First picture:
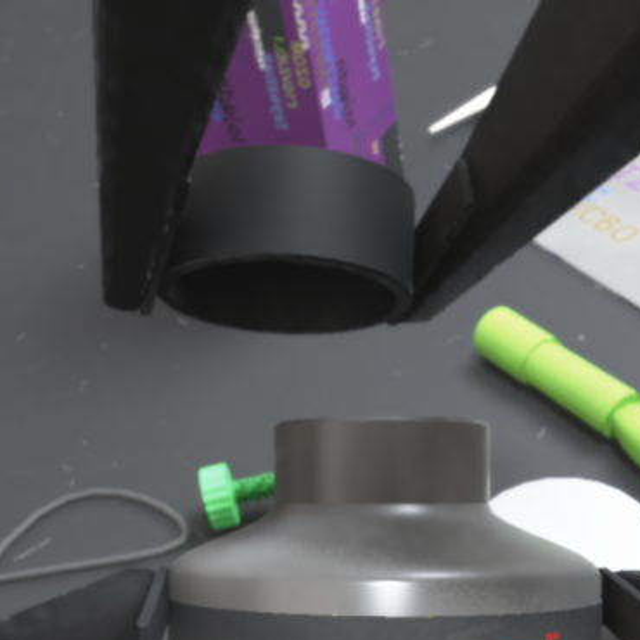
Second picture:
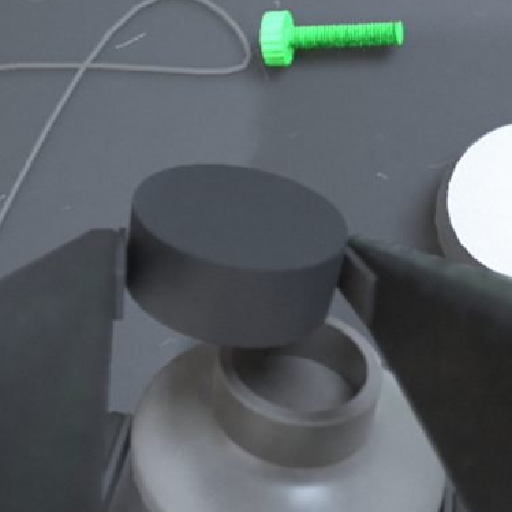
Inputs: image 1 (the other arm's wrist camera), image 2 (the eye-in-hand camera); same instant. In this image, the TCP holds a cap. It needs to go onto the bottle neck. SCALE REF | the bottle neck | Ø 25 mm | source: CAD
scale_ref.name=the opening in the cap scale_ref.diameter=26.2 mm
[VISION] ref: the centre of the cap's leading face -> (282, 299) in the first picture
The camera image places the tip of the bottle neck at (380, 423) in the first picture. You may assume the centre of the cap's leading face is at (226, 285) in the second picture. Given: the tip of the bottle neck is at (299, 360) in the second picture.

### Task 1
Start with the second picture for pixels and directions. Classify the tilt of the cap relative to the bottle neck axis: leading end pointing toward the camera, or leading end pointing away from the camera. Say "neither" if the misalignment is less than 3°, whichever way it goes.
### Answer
Toward
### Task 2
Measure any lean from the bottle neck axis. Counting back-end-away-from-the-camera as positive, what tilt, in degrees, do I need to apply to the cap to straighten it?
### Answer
-7 degrees
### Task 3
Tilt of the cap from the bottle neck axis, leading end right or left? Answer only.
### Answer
Left
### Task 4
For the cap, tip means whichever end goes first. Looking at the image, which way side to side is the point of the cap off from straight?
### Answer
Left
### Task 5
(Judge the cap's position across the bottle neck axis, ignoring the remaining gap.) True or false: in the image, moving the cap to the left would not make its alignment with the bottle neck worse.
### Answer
False
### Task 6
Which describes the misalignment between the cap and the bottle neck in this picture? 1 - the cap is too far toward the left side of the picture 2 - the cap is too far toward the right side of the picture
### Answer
1
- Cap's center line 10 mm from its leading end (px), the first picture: (287, 216)
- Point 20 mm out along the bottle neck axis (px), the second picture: (316, 254)
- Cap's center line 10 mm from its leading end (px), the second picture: (237, 223)
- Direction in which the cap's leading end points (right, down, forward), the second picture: [-0.12, 0.88, 0.45]
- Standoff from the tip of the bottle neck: 14.0 mm
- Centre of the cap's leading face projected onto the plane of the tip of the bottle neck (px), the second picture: (219, 357)
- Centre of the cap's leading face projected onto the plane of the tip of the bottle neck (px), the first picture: (282, 421)
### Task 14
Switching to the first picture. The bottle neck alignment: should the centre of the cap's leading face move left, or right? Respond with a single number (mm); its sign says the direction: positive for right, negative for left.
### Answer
+11.4
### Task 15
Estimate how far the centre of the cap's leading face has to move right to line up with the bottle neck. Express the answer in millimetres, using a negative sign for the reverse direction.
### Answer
+11.4
